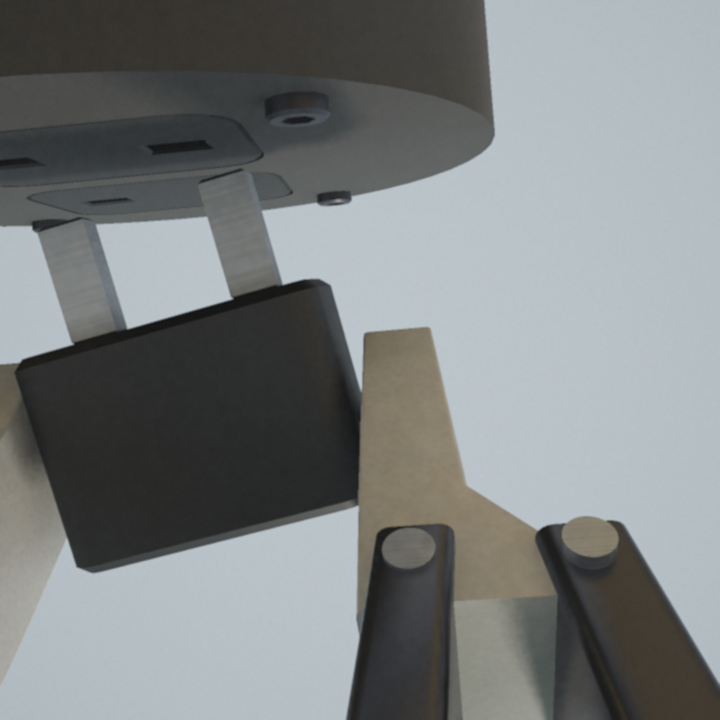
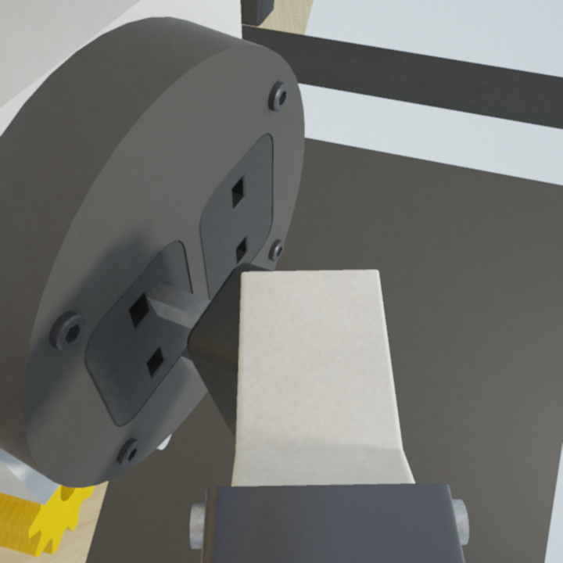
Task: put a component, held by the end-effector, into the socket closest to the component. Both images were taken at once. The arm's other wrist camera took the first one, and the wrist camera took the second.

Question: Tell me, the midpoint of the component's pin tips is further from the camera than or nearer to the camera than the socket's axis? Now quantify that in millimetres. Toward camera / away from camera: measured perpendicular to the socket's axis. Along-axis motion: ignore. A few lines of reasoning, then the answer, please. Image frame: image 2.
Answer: Image 2: tip at (173, 328), socket at (149, 337)
Image 1: tip at (143, 199), socket at (91, 156)
Let g be the gap along the axis, d the offset away from image 2's camera, and s the offset downward in image 2
s ≈ -4.1 mm
In image 2 it looks 3.4 mm out along the axis: 0.91 g + 0.41 d + 0.01 s = 3.4
In image 1 it looks 5.9 mm across the axis (right is positive): -0.75 d - 0.67 s = 5.9
Solving: g = 5.7 mm, d = -4.2 mm
Final answer: Nearer, 4.2 mm
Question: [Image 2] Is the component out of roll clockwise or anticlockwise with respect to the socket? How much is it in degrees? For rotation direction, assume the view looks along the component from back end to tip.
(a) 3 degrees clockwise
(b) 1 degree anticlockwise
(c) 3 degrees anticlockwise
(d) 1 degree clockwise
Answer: c
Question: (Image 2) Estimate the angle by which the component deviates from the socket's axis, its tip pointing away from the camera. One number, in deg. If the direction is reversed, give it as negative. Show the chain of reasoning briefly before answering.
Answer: Tip at (173, 328)
10 mm back along its center line: (211, 343)
If it were straight, that would be at (212, 349)
The difference has a component of 2.5 px nearer to the camera
At about 1.58 px/mm, that's 2.5 / 1.58 = 1.6 mm
Its back end leans asin(1.6 / 10) = 9° that way, so its tip points further from the camera
Final answer: 9
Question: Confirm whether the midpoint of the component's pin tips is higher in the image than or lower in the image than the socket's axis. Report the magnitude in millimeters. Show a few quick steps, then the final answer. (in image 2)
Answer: Tip at (173, 328), socket at (149, 337)
Gap along the axis ≈ 5.7 mm
Pushed straight in, it lands at (151, 317)
Its miss has a component of 19.1 px toward the top of the picture
Scale that way ≈ 4.65 px/mm
Offset = 19.1 / 4.65 = 4.1 mm
Final answer: Higher, 4.1 mm
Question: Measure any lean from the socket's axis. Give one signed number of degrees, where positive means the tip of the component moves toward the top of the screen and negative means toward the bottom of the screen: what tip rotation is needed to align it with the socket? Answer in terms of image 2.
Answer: 5
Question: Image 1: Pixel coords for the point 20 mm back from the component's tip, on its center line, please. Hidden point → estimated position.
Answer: (188, 347)
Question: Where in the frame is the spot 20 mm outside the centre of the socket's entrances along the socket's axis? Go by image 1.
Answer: (109, 313)
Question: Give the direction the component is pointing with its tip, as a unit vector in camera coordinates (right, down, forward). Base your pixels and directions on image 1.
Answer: [-0.27, -0.96, -0.08]
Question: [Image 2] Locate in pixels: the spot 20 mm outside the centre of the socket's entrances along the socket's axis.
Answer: (226, 378)
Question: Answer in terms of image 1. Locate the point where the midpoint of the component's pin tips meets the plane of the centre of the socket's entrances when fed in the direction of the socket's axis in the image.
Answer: (138, 155)
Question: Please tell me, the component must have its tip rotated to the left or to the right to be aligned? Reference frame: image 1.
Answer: To the right.
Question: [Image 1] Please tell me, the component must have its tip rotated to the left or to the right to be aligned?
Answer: To the right.
